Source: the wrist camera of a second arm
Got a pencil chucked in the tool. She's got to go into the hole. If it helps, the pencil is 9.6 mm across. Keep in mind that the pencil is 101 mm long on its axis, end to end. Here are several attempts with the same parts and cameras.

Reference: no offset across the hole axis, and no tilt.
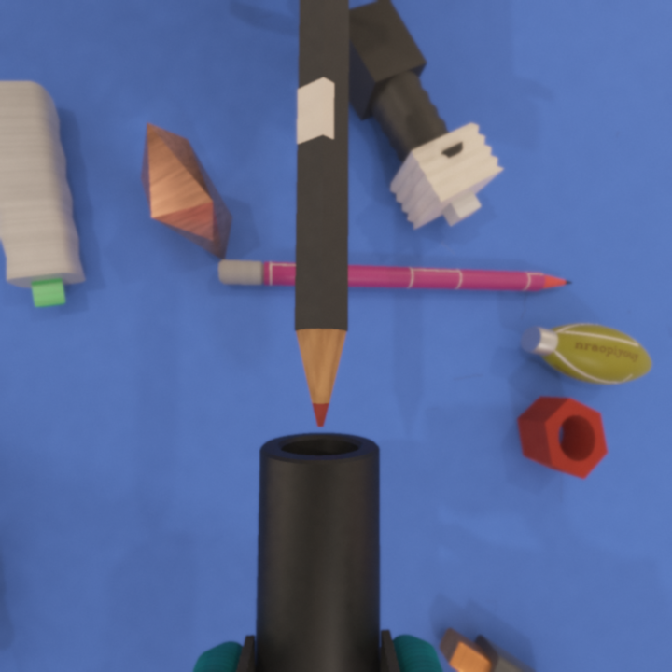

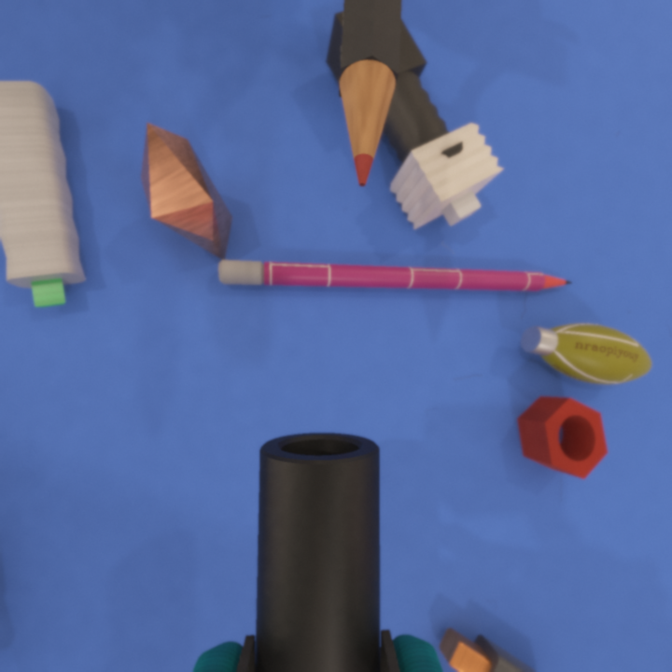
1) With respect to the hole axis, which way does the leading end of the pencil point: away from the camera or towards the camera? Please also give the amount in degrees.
away, 2°
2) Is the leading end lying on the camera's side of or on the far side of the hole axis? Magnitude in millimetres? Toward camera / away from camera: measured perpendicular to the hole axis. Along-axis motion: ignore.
camera's side, 6.4 mm
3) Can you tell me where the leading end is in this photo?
x=362, y=184
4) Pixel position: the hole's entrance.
x=320, y=443

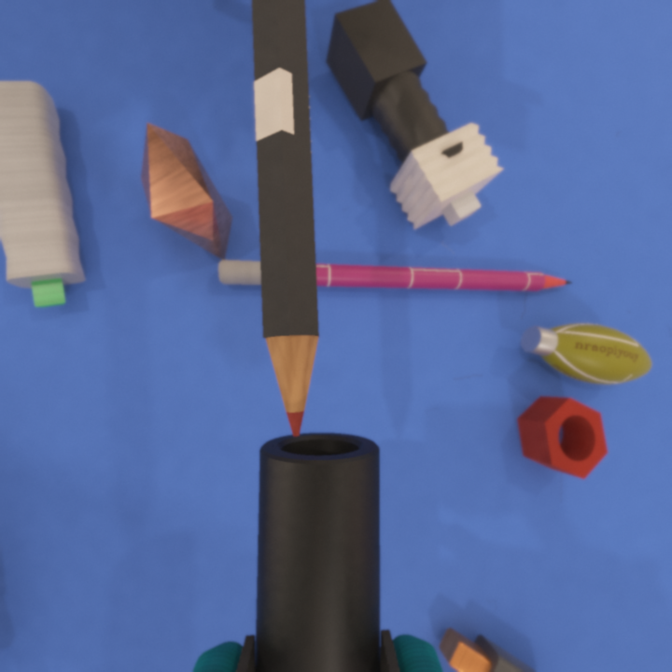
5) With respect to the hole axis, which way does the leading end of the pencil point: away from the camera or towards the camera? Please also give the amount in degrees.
away, 1°
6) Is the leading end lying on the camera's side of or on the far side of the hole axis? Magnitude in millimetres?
camera's side, 1.0 mm
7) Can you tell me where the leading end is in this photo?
x=296, y=435
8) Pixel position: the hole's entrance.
x=320, y=443

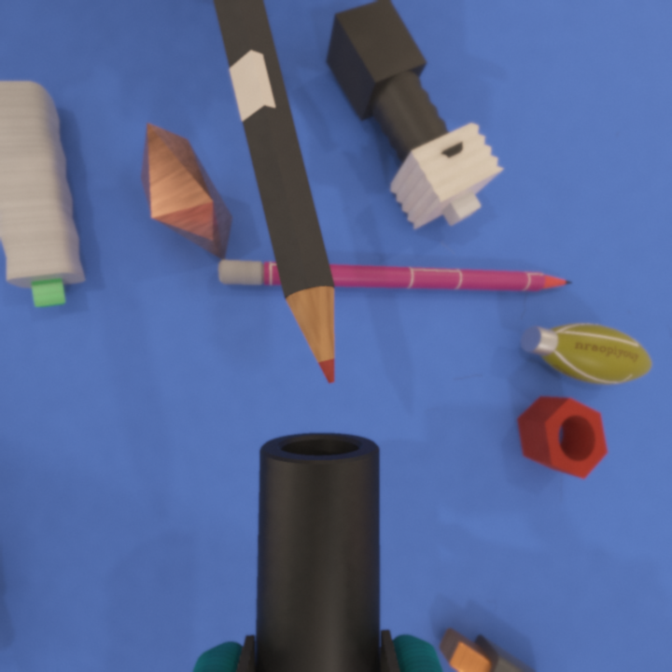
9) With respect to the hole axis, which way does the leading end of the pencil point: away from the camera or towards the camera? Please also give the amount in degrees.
0°
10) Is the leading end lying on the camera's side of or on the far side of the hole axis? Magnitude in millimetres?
far side, 1.4 mm
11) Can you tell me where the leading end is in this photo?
x=331, y=382
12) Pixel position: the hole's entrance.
x=320, y=443

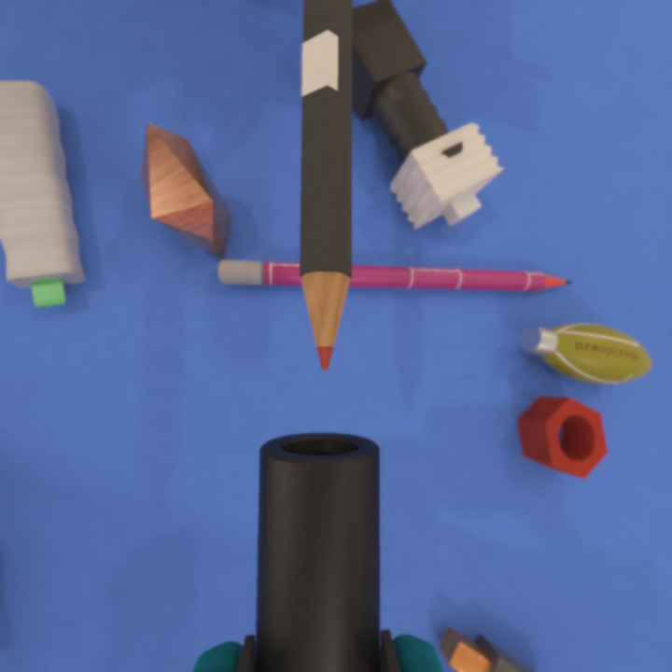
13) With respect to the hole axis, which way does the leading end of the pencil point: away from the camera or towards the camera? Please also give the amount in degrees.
0°
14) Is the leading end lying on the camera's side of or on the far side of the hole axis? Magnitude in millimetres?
far side, 0.8 mm
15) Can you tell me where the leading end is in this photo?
x=324, y=369
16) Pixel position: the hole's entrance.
x=320, y=443

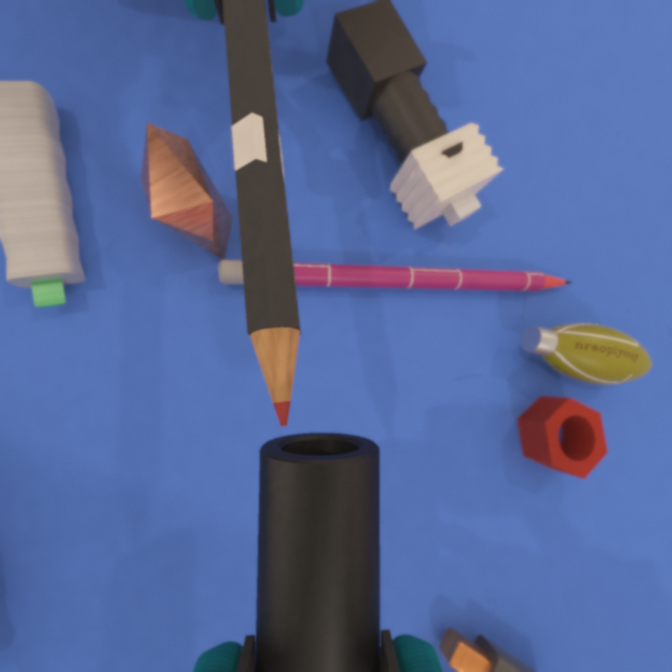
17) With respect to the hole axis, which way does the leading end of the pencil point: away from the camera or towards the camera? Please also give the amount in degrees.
towards, 8°
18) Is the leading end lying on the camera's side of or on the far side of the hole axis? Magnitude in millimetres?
far side, 0.7 mm
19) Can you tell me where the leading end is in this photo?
x=284, y=426
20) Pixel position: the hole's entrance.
x=320, y=443

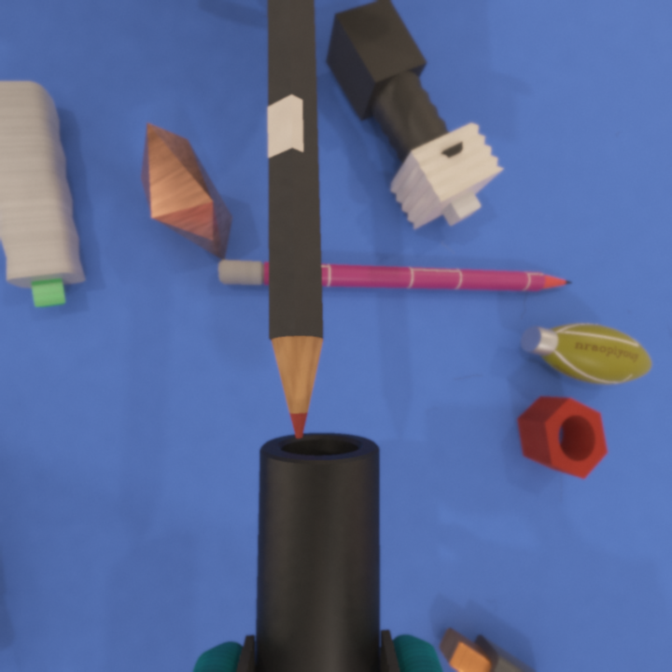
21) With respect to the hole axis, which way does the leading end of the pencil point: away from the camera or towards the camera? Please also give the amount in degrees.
towards, 4°
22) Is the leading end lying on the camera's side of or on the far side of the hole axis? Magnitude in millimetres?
camera's side, 1.2 mm
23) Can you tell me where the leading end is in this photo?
x=299, y=437
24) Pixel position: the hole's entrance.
x=320, y=443

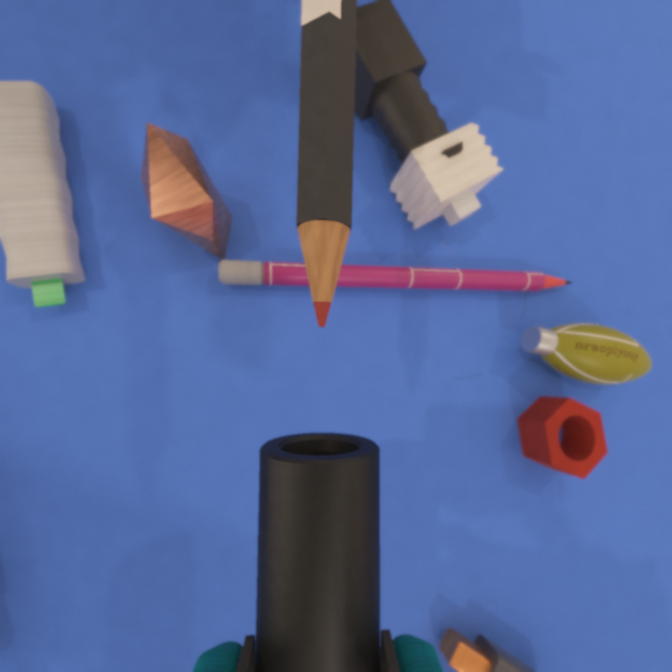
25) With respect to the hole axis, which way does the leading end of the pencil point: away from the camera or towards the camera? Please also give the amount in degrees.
away, 3°
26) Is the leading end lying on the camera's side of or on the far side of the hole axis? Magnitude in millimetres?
camera's side, 1.9 mm
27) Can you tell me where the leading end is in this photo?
x=321, y=326
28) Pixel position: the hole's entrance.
x=320, y=443
